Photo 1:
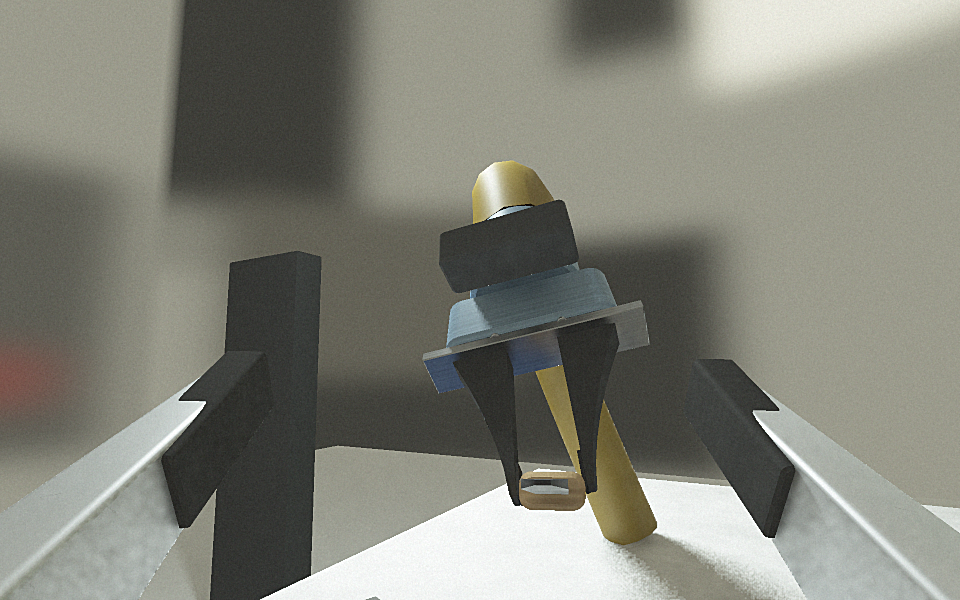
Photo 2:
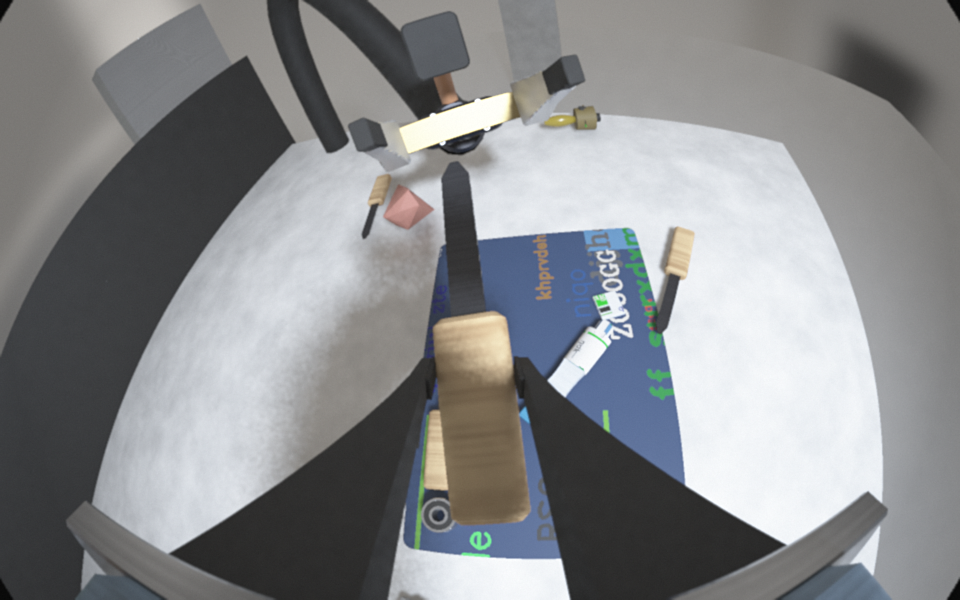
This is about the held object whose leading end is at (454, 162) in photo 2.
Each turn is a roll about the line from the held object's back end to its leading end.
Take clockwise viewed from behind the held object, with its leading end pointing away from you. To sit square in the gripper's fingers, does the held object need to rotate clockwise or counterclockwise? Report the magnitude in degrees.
10.3° clockwise
